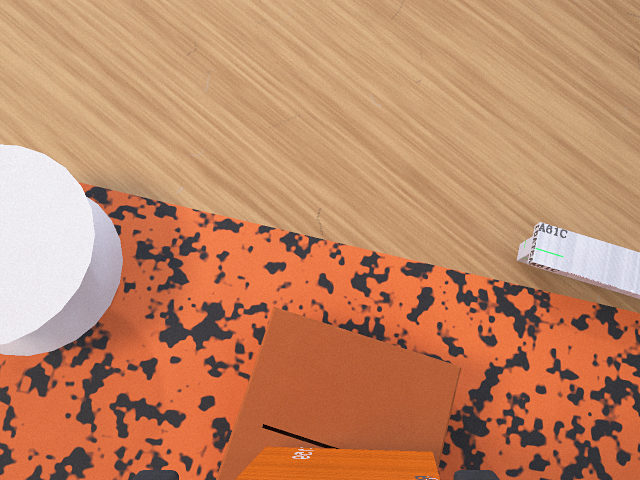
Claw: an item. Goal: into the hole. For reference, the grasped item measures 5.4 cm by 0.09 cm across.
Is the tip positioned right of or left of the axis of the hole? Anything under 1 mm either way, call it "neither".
right
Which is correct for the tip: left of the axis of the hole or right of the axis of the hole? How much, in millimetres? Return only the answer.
right, 1.8 mm
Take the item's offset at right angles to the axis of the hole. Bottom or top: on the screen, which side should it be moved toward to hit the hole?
bottom
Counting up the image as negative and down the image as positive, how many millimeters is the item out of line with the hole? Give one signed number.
-1.0 mm
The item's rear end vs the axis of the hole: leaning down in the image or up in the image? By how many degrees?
down, 8.3°
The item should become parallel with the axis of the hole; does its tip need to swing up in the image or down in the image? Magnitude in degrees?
down, 8.3°
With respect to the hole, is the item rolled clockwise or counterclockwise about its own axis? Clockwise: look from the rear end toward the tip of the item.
counterclockwise
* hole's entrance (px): (338, 450)
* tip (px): (347, 450)
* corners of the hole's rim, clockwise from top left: (266, 425), (411, 472), (410, 475), (265, 428)
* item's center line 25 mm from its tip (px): (340, 472)
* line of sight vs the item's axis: 14.4°
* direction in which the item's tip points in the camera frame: [0.14, 0.12, 0.98]
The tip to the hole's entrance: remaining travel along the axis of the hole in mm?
Can't tell exactly from nearly end-on: roughly 0 to 21 mm. A look from the side would settle it.
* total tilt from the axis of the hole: 14.6°
